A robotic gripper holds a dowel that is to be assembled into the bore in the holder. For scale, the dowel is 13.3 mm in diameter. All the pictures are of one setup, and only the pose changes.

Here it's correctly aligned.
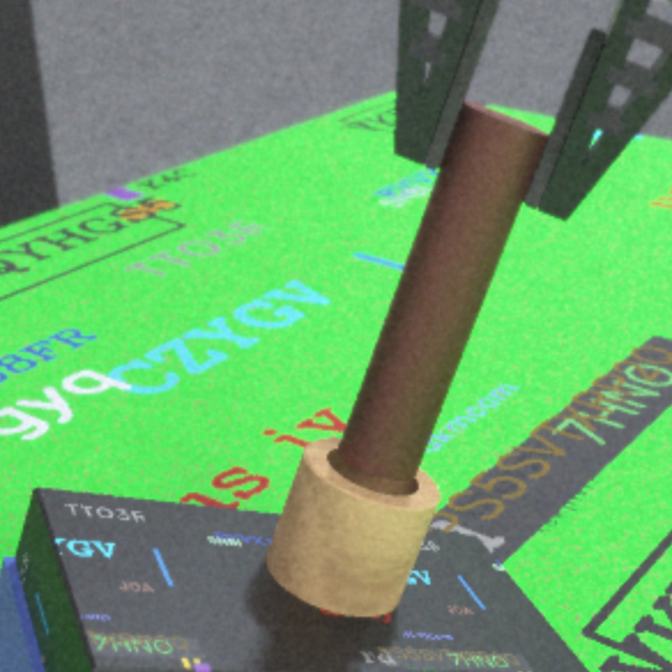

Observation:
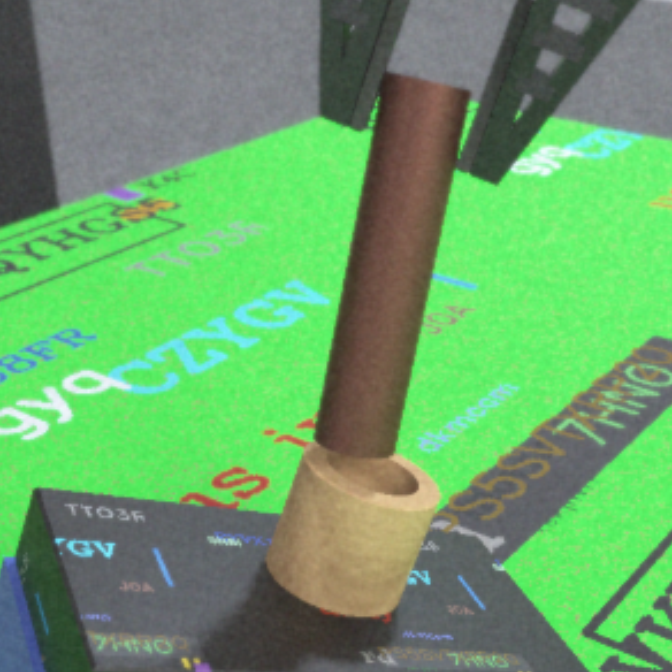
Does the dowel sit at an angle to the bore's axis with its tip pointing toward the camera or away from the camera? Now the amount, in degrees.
toward, 5 deg
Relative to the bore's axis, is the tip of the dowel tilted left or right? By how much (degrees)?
right, 8 deg
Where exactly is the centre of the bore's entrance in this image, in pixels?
(373, 471)
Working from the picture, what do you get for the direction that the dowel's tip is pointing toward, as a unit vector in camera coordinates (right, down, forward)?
[-0.21, 0.94, 0.27]
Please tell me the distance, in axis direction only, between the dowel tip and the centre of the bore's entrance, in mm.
3.4 mm

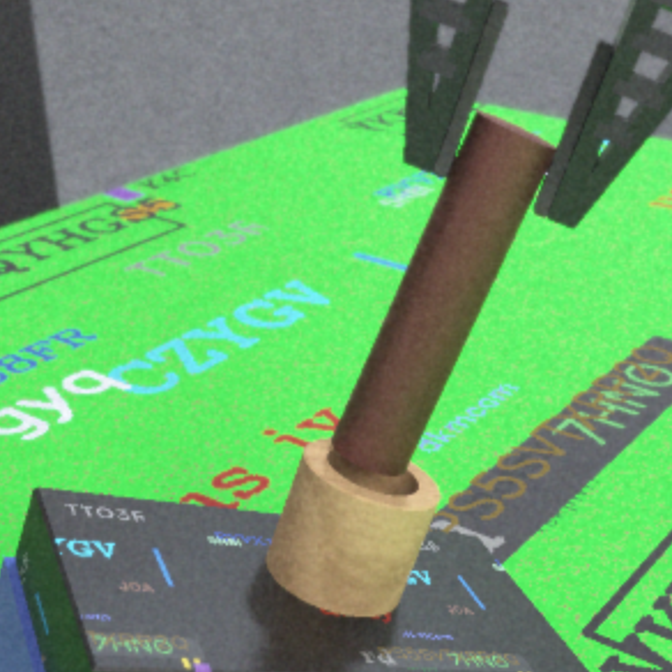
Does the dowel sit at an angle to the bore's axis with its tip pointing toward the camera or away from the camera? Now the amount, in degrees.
0 deg
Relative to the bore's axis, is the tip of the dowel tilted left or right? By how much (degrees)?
left, 4 deg
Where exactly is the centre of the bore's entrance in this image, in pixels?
(373, 471)
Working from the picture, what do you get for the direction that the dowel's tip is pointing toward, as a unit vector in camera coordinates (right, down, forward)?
[-0.41, 0.85, 0.33]
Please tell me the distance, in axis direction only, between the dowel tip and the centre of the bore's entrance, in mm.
0.9 mm

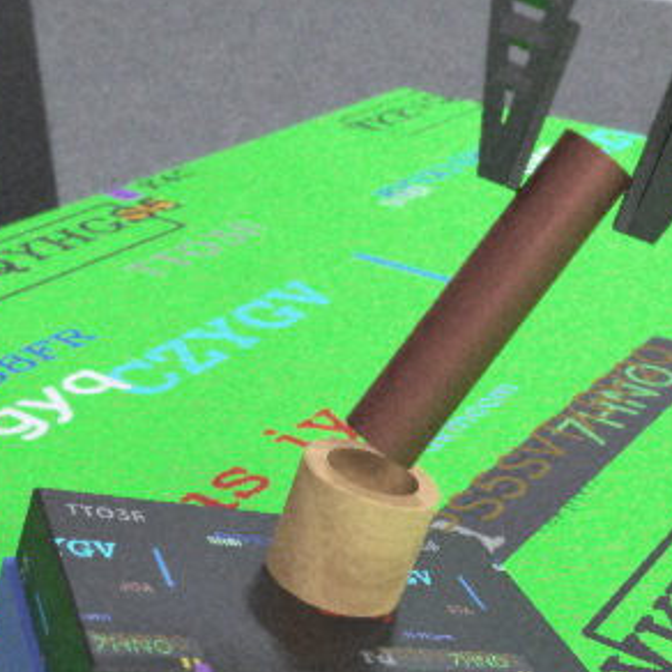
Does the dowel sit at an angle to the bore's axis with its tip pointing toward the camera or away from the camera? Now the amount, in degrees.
toward, 12 deg
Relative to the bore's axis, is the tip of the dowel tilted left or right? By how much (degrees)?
left, 17 deg
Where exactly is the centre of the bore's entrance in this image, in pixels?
(373, 471)
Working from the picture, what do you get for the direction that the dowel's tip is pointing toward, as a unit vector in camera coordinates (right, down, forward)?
[-0.61, 0.79, 0.10]
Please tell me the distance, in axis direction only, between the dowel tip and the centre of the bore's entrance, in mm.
4.7 mm

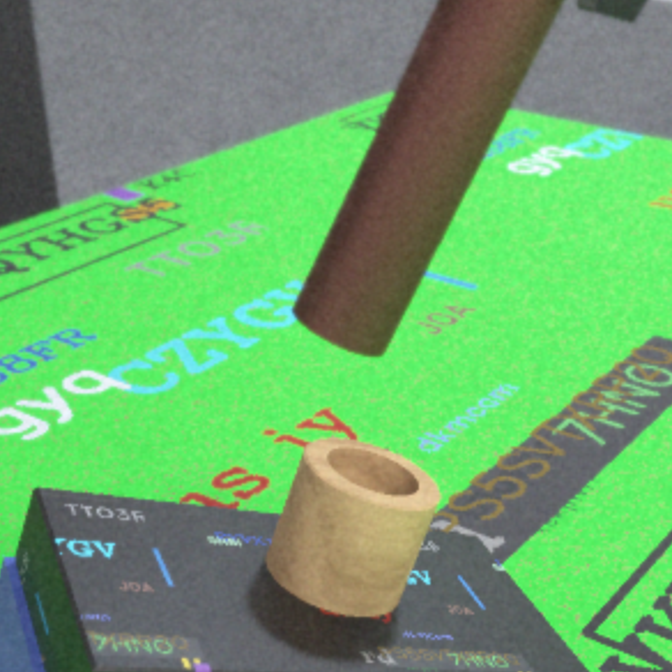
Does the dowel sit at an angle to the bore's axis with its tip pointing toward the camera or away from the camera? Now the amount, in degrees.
0 deg
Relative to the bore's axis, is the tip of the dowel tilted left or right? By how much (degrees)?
left, 7 deg
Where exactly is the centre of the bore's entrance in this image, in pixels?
(373, 471)
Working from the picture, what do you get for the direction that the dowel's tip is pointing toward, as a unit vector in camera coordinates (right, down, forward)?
[-0.46, 0.83, 0.33]
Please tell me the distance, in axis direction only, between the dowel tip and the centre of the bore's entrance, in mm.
29.1 mm

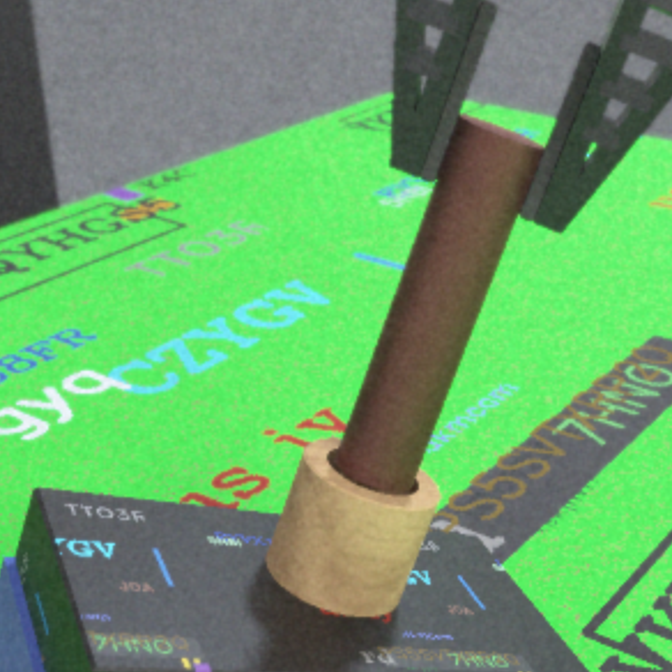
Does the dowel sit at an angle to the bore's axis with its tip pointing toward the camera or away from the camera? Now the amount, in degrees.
0 deg
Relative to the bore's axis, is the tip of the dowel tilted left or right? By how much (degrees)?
0 deg
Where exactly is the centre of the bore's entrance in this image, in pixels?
(373, 471)
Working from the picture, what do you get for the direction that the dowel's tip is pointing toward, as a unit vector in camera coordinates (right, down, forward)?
[-0.35, 0.87, 0.34]
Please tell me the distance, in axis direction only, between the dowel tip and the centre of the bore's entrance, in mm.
0.2 mm

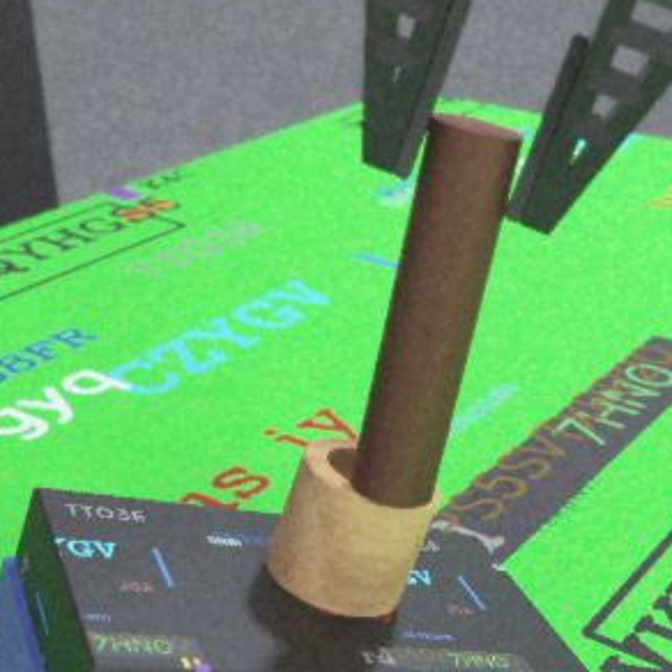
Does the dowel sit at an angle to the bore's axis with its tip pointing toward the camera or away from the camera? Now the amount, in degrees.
away, 3 deg
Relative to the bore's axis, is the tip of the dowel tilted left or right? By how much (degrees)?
right, 7 deg
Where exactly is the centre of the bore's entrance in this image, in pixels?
(373, 471)
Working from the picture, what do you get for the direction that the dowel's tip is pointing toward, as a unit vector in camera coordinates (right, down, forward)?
[-0.23, 0.89, 0.39]
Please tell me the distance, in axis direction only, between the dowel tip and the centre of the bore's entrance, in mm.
1.0 mm

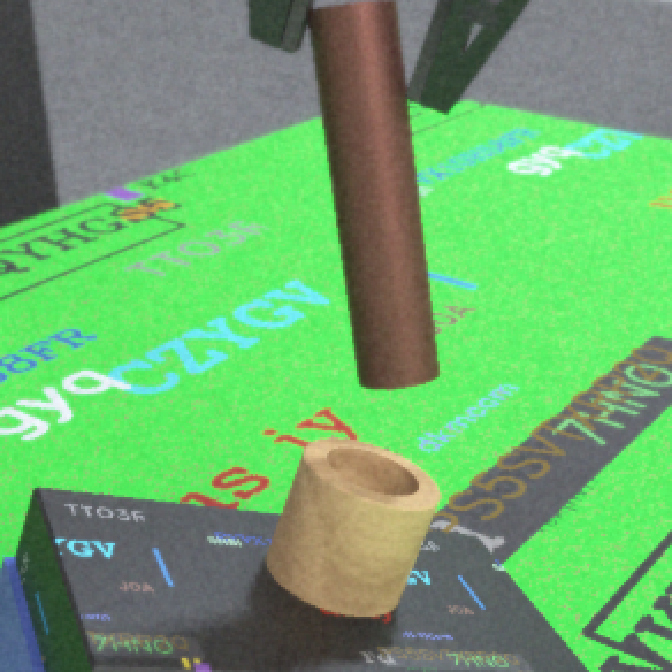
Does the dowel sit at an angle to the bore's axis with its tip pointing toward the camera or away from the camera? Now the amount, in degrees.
toward, 1 deg
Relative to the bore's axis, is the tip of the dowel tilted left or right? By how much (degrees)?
right, 27 deg
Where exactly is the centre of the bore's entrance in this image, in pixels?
(373, 471)
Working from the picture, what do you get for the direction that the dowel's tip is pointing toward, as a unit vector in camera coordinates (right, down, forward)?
[0.11, 0.94, 0.31]
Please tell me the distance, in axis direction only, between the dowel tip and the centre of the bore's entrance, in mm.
14.6 mm
